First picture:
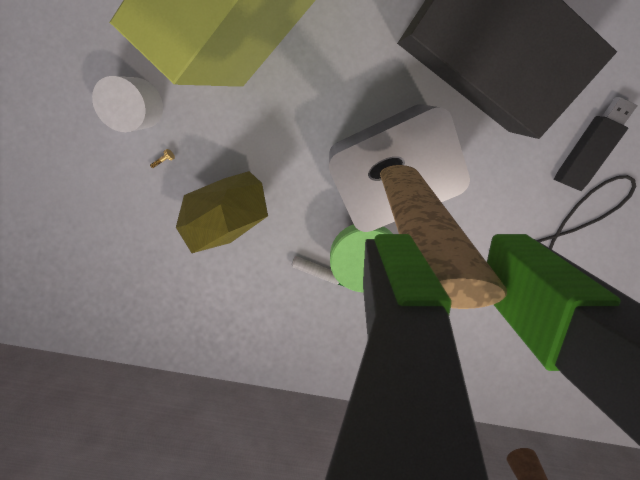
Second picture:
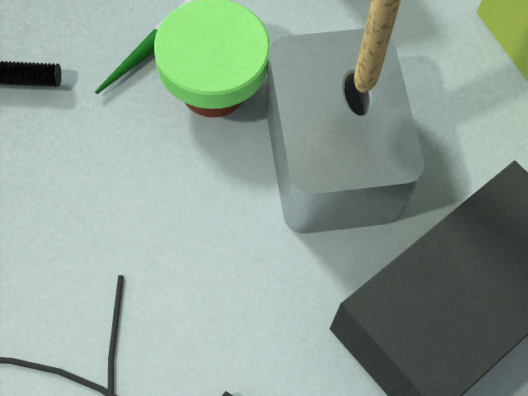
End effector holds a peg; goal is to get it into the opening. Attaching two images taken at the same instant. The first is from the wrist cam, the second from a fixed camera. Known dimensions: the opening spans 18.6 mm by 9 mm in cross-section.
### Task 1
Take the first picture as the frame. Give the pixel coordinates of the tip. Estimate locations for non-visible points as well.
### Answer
(399, 173)
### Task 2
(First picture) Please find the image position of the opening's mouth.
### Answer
(386, 168)
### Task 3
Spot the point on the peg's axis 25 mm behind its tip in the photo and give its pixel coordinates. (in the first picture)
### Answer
(407, 188)
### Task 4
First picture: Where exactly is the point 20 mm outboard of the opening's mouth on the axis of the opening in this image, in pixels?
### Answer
(392, 177)
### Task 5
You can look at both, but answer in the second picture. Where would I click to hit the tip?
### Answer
(367, 73)
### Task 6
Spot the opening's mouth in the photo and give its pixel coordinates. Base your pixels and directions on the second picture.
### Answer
(357, 92)
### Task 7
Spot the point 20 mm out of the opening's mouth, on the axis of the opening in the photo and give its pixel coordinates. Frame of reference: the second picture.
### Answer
(365, 62)
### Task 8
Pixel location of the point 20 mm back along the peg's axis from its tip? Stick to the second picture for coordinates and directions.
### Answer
(376, 36)
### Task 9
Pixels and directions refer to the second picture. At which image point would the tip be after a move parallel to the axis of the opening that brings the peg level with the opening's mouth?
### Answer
(359, 100)
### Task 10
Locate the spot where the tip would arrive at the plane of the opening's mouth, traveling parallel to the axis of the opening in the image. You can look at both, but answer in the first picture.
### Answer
(392, 165)
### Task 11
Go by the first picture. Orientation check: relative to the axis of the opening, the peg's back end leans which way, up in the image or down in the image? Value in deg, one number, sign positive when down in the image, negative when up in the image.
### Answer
+1
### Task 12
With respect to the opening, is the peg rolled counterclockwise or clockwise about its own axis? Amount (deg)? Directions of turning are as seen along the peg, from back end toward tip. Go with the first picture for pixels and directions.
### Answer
25° clockwise
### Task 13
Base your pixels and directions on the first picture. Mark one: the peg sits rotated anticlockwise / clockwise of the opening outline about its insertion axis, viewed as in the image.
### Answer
clockwise
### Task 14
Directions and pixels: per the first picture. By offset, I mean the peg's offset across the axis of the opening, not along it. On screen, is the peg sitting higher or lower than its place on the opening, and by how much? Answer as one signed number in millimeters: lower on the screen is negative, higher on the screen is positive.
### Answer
+1.7 mm
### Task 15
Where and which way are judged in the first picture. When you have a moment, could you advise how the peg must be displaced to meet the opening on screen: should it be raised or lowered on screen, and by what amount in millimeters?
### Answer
Lowered, 1.7 mm
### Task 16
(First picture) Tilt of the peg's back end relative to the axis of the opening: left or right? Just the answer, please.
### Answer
left
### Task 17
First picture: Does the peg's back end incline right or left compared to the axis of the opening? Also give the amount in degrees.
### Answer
3° left
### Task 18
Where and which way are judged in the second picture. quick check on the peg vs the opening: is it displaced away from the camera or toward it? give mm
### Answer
toward the camera, 3.2 mm
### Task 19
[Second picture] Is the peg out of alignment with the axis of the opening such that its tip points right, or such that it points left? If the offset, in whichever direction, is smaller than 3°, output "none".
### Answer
none
